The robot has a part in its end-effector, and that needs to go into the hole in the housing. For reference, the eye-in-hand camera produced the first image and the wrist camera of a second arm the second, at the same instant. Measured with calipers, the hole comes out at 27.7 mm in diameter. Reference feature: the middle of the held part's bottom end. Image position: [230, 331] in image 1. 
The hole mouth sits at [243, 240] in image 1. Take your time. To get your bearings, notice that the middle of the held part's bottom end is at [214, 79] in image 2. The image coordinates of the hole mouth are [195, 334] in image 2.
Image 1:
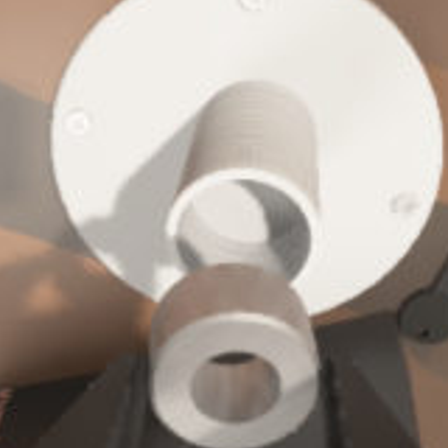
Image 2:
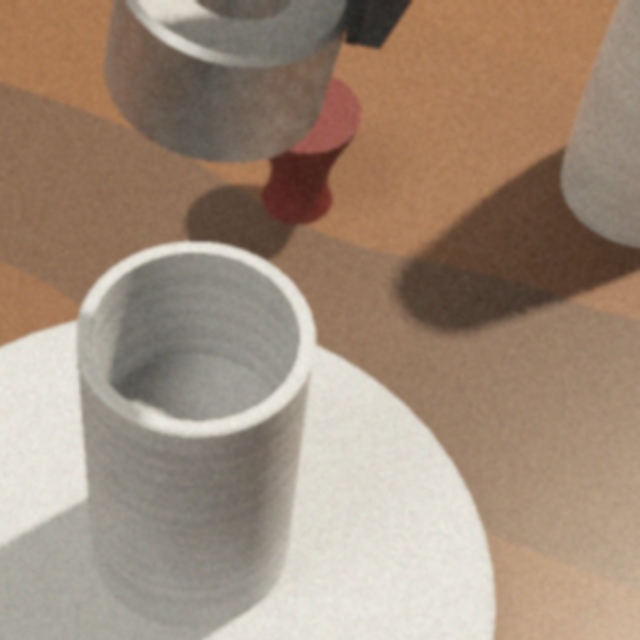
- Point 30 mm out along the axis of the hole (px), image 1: [232, 326]
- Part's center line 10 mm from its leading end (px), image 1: [233, 368]
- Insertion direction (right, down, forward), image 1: [0.05, -0.42, 0.91]
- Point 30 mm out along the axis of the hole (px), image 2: [199, 178]
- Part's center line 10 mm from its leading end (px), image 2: [229, 11]
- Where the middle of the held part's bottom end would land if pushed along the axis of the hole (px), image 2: [206, 298]
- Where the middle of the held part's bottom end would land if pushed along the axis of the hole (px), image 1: [244, 214]

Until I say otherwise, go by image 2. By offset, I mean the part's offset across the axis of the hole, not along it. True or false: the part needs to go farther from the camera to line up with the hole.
False

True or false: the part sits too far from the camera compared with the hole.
True

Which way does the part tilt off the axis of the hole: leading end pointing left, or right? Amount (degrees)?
Left, 7.6 deg

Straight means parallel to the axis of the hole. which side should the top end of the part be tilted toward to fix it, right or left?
left

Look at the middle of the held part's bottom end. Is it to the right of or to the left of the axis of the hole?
Right

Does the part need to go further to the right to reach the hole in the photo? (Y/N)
N
